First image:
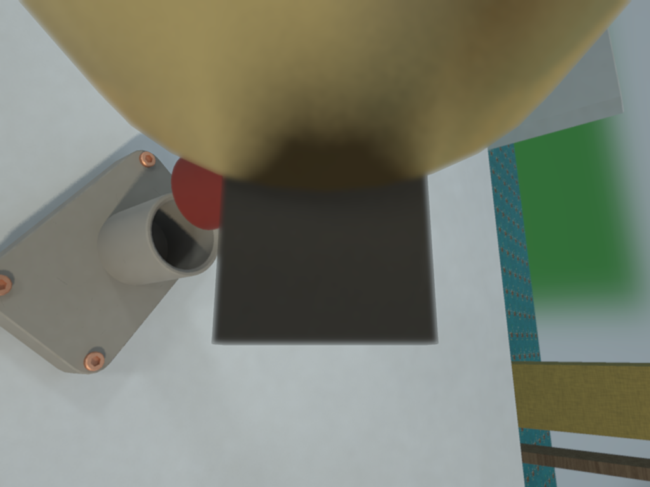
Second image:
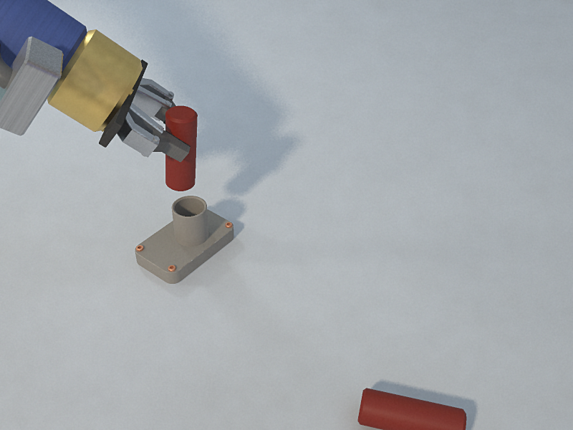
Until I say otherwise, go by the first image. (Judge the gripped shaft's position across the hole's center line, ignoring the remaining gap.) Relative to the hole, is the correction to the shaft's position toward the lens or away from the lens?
Away from the lens

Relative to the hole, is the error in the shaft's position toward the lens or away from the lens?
Toward the lens

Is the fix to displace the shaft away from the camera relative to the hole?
Yes

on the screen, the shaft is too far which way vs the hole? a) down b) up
b

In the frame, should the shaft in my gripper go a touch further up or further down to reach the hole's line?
down

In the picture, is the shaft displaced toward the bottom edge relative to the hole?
No

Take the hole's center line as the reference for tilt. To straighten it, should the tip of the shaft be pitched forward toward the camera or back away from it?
The tip should be pitched back away from the camera.

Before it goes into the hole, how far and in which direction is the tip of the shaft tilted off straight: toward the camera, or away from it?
4.6° toward the camera

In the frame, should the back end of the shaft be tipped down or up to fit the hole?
up

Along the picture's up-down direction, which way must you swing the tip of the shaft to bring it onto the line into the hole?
Downward

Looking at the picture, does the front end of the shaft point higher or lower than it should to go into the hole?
higher
